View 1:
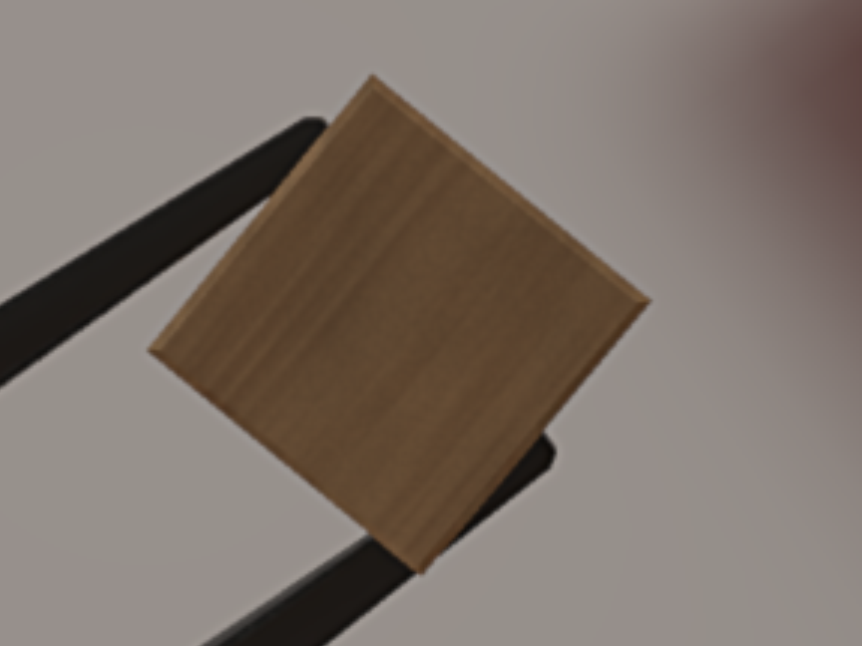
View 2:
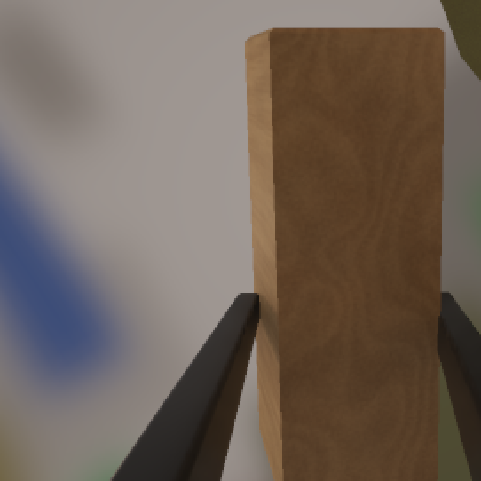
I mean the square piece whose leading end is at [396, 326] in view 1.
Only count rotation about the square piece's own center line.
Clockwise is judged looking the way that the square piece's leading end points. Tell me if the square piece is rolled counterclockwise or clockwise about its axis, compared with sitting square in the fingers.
clockwise
